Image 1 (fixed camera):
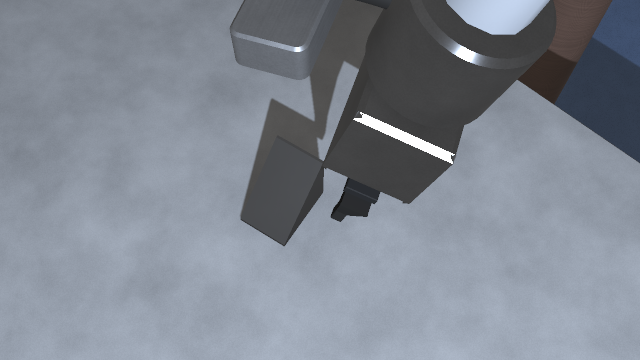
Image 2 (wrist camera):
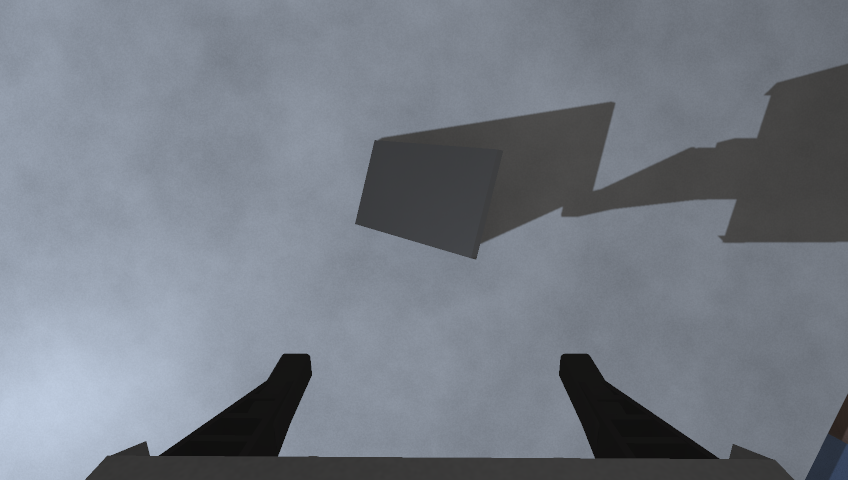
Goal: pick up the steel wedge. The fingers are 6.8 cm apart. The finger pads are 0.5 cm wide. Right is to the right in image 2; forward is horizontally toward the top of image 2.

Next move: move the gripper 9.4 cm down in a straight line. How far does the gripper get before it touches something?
About 8.6 cm
